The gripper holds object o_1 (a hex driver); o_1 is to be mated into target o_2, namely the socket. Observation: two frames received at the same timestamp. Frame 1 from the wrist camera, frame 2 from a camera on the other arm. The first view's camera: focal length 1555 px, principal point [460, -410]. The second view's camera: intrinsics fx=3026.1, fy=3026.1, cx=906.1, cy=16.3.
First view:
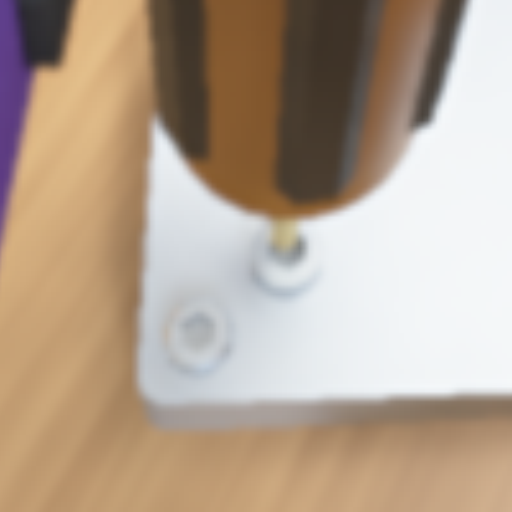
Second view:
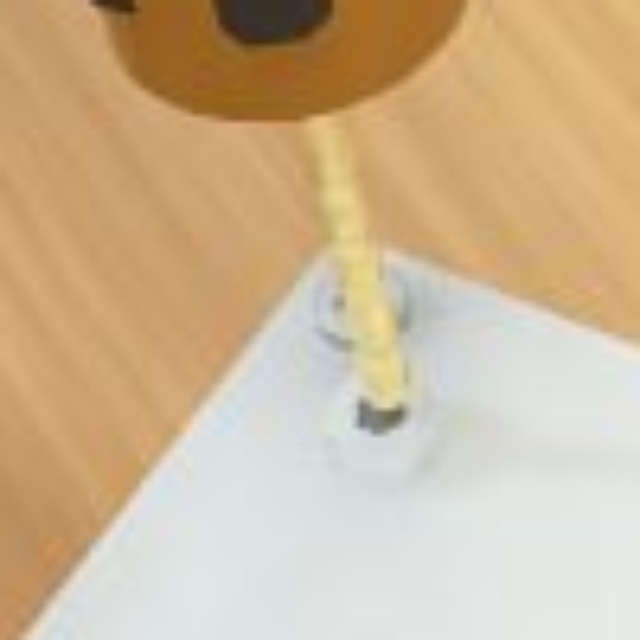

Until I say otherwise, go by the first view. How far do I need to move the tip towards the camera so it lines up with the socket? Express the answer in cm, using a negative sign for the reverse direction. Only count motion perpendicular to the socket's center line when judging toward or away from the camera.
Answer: 0.07
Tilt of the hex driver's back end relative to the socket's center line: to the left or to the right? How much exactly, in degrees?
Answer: 0.6° right
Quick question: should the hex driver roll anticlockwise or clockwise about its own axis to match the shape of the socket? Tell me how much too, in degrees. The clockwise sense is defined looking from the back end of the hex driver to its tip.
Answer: Unclear from this view: somewhere between 27.0° clockwise and 8.0° anticlockwise. A closer look or another angle would help.
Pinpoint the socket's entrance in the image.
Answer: [287, 248]
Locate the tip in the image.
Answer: [283, 235]
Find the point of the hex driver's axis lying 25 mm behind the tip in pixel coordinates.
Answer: [291, 144]
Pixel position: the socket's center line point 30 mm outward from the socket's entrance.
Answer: [294, 131]
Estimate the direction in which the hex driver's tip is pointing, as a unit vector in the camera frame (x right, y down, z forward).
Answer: [-0.11, 0.63, 0.77]
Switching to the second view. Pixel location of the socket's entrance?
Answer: [379, 410]
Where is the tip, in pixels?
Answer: [389, 393]
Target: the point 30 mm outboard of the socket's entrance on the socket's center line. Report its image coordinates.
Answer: [313, 100]
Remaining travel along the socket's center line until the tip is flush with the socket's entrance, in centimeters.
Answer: 0.17 cm
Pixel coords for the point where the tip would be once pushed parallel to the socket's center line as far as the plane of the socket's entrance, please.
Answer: [392, 409]
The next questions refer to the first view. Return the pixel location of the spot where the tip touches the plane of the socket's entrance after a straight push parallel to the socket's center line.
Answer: [283, 241]
